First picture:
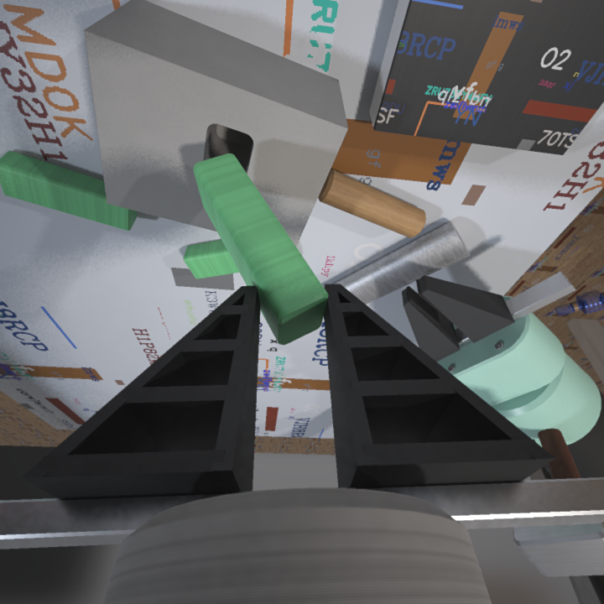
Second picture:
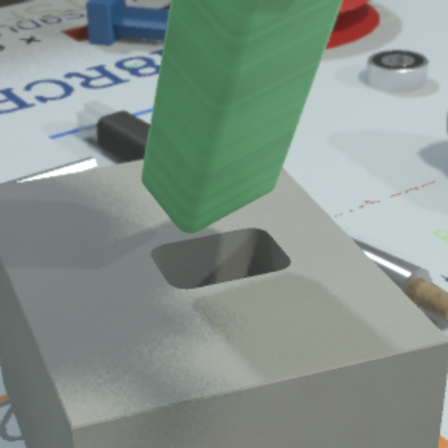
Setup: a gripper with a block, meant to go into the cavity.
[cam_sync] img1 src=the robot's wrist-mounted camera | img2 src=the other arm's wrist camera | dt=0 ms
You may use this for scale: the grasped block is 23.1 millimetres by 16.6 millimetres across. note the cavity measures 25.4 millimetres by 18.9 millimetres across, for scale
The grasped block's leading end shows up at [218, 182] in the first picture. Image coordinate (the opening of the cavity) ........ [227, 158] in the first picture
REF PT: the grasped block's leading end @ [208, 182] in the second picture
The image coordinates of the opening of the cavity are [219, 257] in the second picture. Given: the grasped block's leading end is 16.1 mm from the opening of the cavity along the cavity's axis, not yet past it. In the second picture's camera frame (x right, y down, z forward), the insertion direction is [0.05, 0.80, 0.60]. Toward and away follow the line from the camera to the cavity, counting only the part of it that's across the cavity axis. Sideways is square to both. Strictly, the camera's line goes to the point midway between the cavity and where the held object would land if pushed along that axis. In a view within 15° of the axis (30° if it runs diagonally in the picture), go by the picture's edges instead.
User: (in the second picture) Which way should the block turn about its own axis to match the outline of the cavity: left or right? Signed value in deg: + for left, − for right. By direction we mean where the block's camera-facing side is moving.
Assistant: 19
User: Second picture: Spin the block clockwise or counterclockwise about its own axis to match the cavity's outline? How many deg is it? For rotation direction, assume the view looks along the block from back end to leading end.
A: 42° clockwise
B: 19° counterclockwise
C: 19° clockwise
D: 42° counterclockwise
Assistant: C
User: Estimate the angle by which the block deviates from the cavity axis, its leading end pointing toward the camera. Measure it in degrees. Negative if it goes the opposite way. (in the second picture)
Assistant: -29
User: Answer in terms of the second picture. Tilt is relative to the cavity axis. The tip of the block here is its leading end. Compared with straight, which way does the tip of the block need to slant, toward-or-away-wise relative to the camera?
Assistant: Toward the camera
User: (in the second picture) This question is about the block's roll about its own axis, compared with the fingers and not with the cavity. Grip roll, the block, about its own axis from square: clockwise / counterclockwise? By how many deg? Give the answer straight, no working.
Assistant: clockwise, 2°
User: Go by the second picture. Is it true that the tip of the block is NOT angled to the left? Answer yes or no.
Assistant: no
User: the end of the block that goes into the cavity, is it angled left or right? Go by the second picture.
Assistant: left
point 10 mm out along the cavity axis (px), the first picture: [223, 170]
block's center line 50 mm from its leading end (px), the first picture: [275, 276]
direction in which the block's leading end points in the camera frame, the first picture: [-0.48, -0.77, 0.41]
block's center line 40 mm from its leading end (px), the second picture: [247, 35]
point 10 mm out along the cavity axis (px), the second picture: [218, 212]
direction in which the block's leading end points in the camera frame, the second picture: [-0.12, 0.41, 0.91]
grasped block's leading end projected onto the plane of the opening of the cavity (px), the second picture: [210, 256]
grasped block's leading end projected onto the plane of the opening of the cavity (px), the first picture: [224, 161]
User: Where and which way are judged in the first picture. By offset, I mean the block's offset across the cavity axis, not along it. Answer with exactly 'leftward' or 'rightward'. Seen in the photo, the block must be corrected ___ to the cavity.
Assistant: rightward
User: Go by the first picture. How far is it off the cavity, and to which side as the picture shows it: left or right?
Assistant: 0.8 mm to the left
